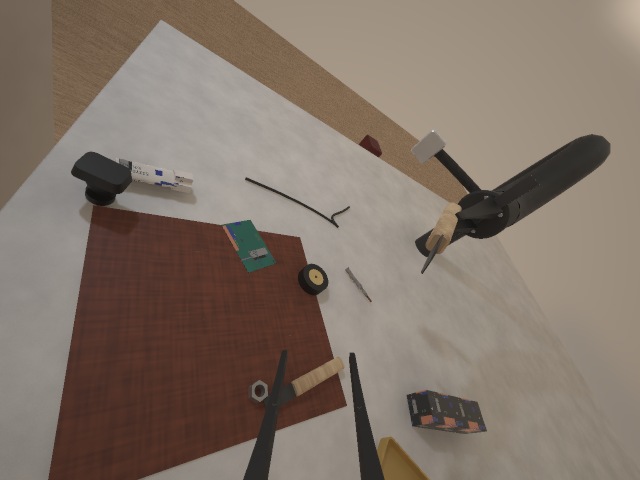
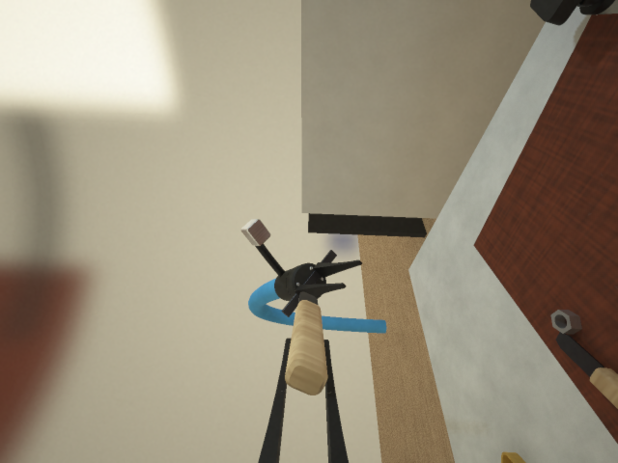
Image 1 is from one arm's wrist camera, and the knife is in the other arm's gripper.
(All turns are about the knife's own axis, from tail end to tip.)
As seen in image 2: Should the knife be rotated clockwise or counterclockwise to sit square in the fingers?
counterclockwise

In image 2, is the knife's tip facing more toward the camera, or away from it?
away

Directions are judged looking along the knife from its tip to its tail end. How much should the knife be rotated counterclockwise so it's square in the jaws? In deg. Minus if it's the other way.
-23

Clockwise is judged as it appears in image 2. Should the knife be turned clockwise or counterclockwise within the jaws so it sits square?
counterclockwise

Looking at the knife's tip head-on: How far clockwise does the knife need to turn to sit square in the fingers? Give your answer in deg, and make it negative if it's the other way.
23
